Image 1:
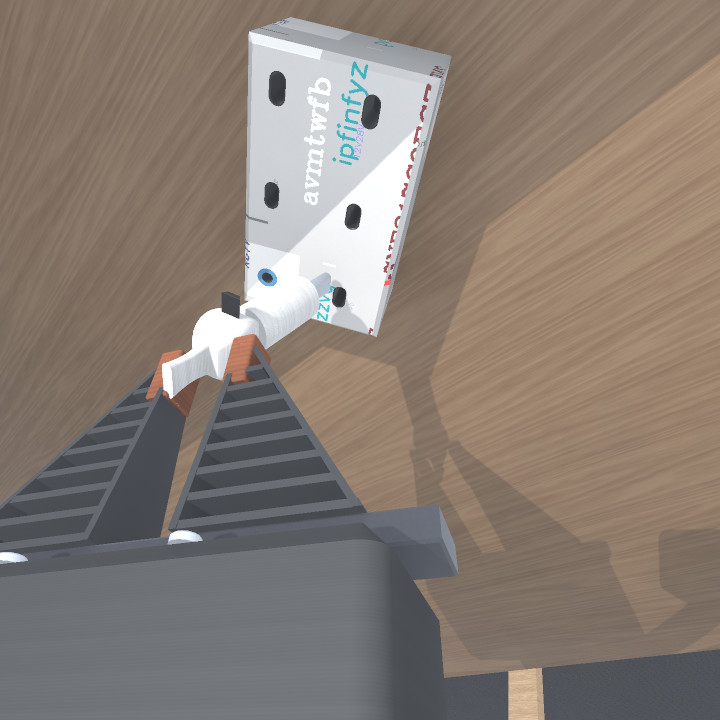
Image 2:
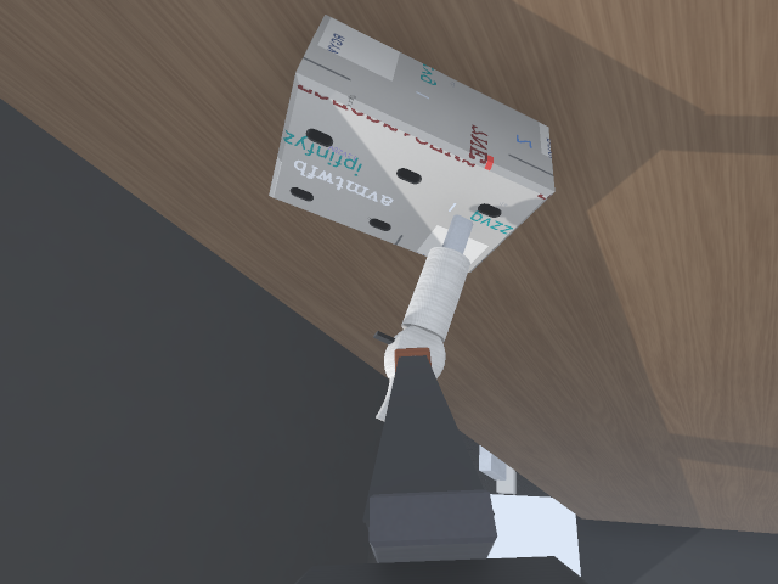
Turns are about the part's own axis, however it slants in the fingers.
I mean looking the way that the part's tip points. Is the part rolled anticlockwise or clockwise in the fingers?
clockwise
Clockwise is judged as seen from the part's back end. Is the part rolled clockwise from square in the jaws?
yes
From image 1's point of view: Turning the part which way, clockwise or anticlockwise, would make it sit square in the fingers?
anticlockwise
